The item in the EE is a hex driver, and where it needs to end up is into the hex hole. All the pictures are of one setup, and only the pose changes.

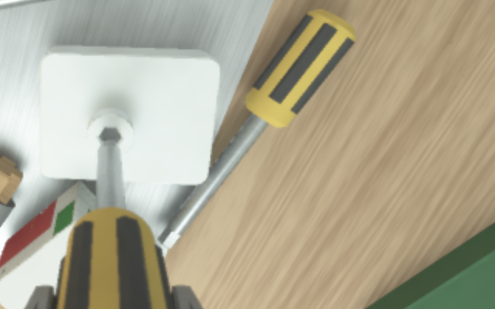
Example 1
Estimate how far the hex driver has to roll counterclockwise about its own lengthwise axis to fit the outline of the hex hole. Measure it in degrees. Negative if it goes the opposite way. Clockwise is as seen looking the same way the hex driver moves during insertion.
-4
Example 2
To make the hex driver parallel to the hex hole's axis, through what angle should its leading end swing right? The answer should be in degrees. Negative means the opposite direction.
0
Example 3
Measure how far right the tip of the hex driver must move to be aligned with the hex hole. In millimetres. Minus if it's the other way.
1
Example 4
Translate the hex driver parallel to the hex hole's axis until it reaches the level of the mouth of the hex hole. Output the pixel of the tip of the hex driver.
[109, 141]

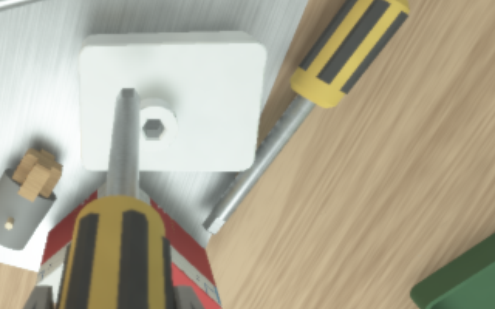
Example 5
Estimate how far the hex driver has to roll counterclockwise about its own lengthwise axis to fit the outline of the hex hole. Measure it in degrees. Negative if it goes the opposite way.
-1
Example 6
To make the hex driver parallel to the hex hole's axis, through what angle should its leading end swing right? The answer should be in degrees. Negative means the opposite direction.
-4
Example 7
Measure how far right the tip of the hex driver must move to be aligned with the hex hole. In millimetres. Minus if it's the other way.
9
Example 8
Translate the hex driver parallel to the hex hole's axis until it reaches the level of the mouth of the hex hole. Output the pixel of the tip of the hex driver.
[127, 89]
